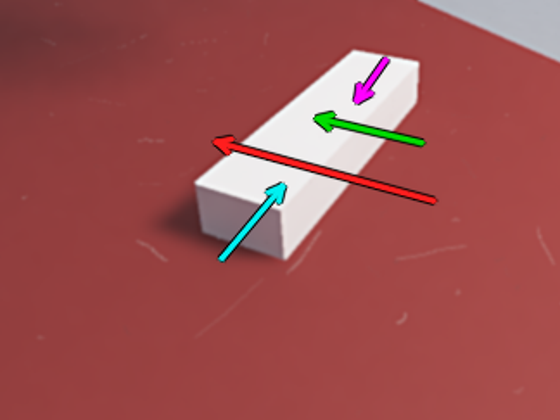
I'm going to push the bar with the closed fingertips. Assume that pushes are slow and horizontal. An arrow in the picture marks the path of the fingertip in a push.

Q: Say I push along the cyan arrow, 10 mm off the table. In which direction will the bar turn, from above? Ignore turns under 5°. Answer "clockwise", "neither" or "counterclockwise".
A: neither
